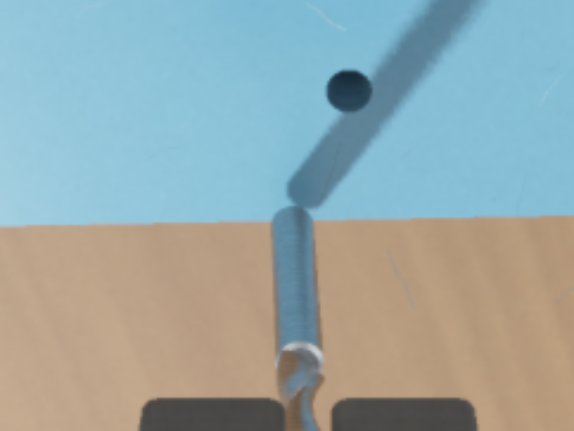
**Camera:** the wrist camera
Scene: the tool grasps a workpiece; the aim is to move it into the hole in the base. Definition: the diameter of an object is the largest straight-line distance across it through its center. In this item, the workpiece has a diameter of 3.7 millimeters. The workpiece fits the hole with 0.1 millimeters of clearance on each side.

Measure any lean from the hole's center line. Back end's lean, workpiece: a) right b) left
a

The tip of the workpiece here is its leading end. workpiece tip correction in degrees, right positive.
2

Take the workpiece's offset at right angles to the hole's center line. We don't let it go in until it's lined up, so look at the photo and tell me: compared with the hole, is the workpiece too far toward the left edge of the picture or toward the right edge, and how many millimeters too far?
Toward the left edge, 4.9 mm

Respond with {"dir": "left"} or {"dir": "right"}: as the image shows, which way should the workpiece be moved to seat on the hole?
{"dir": "right"}

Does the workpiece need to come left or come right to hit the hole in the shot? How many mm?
Right, 4.9 mm

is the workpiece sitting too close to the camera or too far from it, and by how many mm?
too far from the camera, 11.0 mm

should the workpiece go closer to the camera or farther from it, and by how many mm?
closer to the camera, 11.0 mm
